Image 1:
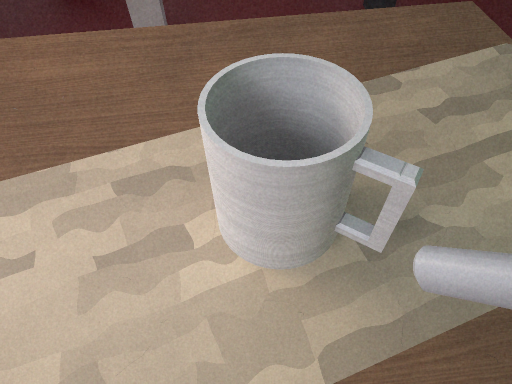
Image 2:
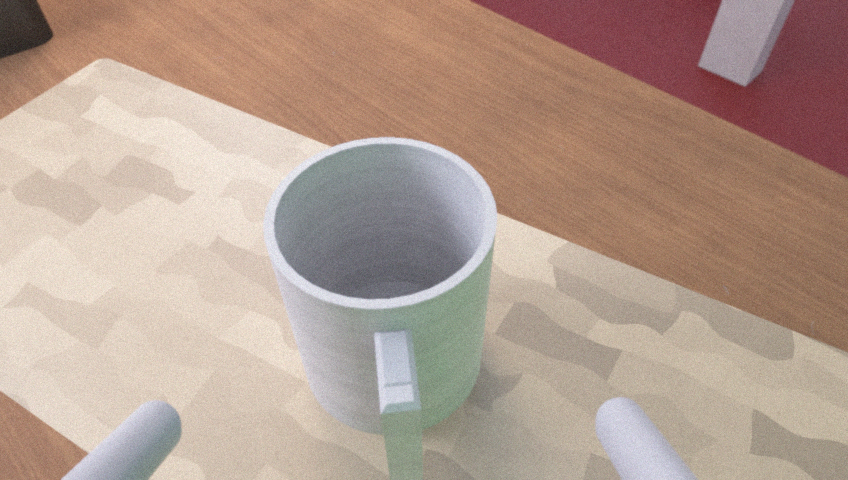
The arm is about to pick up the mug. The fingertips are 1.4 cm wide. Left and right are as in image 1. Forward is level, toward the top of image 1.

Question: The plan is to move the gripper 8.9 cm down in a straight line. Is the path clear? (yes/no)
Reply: yes
